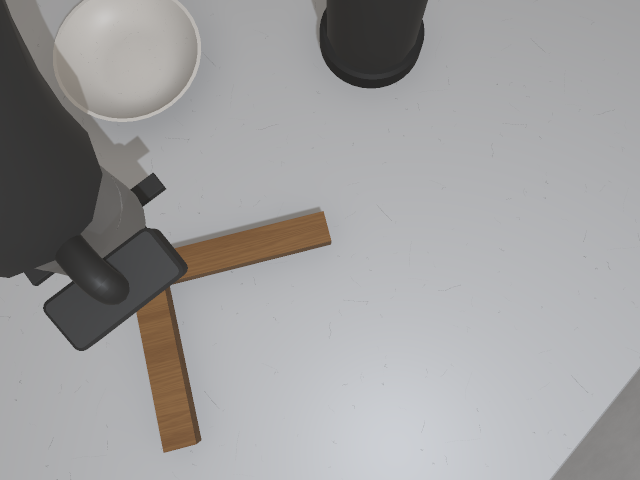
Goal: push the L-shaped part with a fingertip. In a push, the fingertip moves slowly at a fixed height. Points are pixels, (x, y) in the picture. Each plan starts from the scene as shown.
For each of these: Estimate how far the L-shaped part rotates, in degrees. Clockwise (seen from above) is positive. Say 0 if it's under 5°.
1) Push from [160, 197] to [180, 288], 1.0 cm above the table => -17
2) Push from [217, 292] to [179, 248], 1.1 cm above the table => -15
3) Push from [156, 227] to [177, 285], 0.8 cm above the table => -16
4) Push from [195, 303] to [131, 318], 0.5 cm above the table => 0
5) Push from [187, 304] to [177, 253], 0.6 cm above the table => 9
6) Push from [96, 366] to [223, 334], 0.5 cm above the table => -27
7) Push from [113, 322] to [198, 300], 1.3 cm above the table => 0
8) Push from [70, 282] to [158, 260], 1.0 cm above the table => 15
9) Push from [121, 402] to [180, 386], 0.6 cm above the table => -13
